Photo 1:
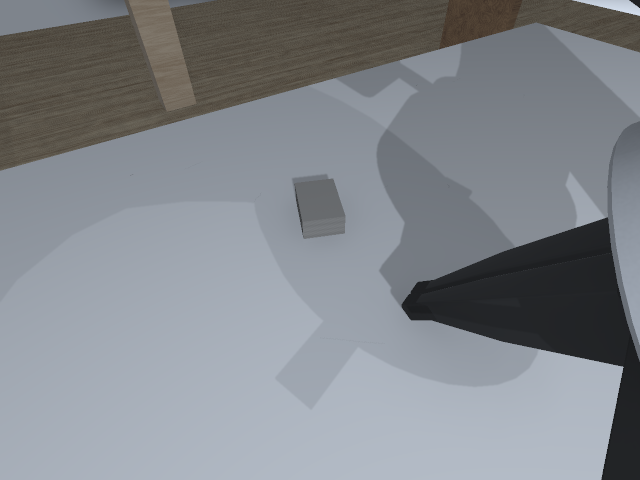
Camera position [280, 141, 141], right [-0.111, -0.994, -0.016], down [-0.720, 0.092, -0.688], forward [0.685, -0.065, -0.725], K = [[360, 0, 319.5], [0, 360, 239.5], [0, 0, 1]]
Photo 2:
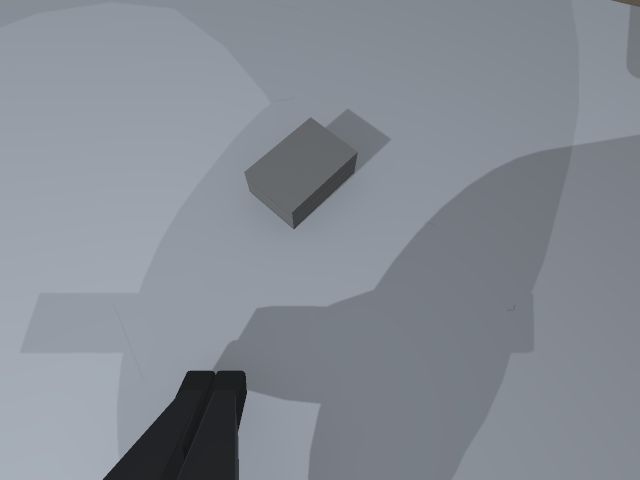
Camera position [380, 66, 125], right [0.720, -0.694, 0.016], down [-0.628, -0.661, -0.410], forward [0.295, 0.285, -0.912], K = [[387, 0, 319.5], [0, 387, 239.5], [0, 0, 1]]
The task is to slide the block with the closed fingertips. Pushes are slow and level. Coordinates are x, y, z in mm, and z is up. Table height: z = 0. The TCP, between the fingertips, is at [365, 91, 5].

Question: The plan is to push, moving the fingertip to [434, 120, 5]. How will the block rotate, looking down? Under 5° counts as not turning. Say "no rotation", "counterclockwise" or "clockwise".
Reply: counterclockwise

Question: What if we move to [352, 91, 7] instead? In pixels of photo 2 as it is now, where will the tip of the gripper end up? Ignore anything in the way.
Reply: [176, 418]

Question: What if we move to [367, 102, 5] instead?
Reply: [199, 349]

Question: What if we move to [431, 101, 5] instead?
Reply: [351, 221]

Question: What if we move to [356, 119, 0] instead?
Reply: [141, 339]
